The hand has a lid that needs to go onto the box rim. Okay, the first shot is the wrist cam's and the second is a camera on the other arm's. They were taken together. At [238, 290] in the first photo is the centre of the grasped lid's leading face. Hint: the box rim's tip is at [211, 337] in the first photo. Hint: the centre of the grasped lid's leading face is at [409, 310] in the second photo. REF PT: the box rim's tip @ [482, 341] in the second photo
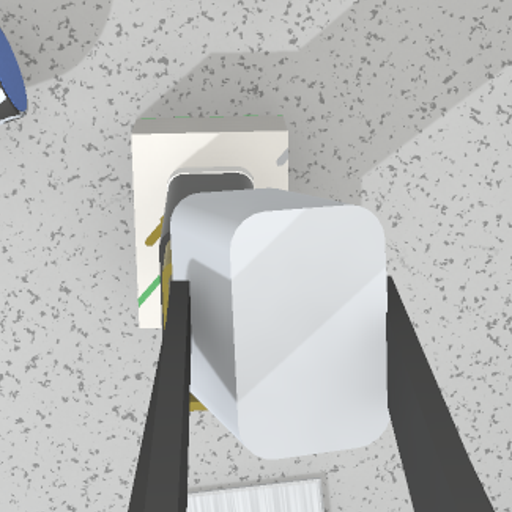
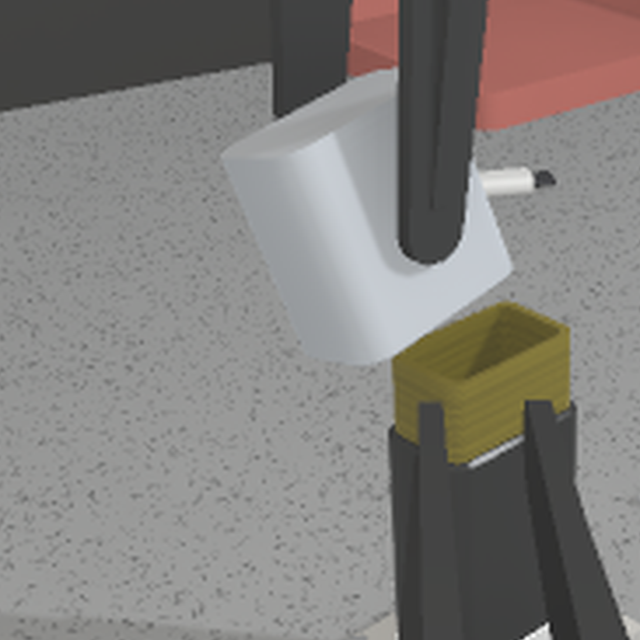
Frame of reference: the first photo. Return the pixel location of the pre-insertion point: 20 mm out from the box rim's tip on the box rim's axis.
[211, 395]
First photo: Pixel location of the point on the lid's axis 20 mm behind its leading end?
[283, 315]
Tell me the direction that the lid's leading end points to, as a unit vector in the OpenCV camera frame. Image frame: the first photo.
[-0.27, -0.04, 0.96]
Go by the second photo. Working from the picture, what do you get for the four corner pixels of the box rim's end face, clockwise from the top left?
[384, 353], [506, 298], [577, 329], [454, 389]
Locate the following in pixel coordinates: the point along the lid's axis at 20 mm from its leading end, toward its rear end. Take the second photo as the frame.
[358, 182]
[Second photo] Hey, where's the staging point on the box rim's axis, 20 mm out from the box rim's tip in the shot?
[479, 214]
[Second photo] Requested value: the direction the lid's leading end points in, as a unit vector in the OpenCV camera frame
[0.34, 0.89, 0.31]
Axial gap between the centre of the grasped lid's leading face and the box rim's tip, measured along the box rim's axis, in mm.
7.2 mm
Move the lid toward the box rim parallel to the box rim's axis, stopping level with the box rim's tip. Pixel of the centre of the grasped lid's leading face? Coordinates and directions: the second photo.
[411, 355]
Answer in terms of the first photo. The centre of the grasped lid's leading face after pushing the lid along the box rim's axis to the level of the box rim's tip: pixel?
[237, 274]
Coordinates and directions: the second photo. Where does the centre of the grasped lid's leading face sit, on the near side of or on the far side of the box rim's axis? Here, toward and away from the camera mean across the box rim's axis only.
near side
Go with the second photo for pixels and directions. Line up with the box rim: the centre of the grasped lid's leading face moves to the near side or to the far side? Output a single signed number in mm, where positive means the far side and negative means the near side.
3.7
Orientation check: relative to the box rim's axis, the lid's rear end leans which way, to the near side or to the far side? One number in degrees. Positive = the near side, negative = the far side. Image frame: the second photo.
-5
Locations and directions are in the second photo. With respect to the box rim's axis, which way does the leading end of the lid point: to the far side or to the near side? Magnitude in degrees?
near side, 5°
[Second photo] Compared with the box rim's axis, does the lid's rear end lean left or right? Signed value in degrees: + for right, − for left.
-18
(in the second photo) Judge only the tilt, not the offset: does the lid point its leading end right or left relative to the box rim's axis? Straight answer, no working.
right
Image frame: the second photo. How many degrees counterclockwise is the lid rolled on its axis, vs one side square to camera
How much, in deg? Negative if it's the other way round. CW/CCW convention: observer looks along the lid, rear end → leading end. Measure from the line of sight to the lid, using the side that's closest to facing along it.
33
